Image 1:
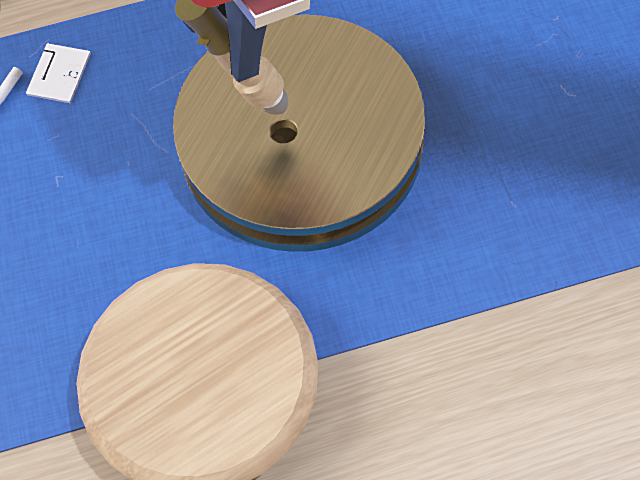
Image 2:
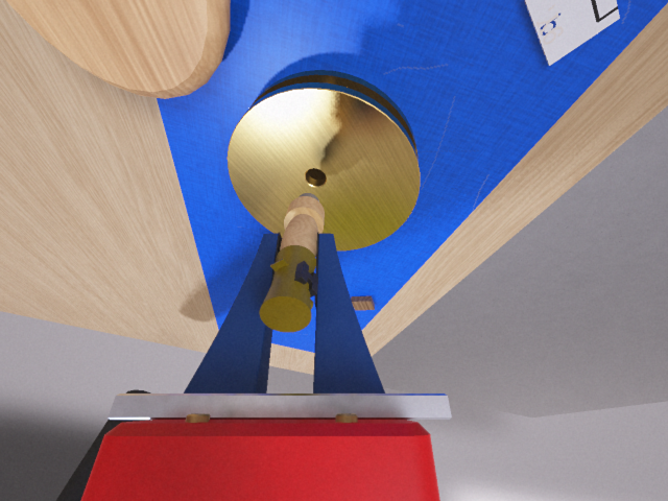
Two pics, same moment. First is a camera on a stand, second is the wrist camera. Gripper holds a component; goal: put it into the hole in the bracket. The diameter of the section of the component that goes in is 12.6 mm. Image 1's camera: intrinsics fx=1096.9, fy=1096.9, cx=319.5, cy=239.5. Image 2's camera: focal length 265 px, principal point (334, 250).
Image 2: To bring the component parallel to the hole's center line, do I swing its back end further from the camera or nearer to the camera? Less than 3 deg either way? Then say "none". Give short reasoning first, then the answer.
If it were straight, the component would be seen about 42° from end-on
It's seen about 23° from end-on
Its back end leans 42 - 23 = 19° nearer to the camera, so its tip points further from the camera
Answer: further

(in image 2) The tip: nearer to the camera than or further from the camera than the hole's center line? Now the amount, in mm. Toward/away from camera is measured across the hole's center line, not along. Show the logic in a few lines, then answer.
Image 2: tip at (308, 200), hole at (315, 178)
Image 1: tip at (280, 107), hole at (283, 130)
Let g be the gap along the axis, d the offset away from image 2's camera, and s the offset to the right in image 2
s ≈ 0.0 mm
In image 2 it looks 12.6 mm out along the axis: 0.61 g + 0.79 d = 12.6
In image 1 it looks -0.1 mm across the axis (right is positive): 0.99 d - 0.1 s = -0.1
Solving: g = 20.8 mm, d = -0.1 mm
Answer: nearer, 0.1 mm

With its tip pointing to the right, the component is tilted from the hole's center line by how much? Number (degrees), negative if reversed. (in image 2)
-2

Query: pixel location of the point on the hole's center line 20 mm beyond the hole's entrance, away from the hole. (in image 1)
(280, 107)

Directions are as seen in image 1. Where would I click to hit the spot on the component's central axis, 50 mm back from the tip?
(232, 50)

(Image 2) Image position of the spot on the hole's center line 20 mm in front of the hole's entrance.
(309, 199)

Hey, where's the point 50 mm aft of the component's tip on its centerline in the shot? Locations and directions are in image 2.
(299, 248)

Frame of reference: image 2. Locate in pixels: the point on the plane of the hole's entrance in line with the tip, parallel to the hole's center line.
(315, 178)

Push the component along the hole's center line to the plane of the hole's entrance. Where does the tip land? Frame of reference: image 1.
(283, 131)

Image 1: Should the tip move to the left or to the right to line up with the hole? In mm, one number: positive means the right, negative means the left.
0.1
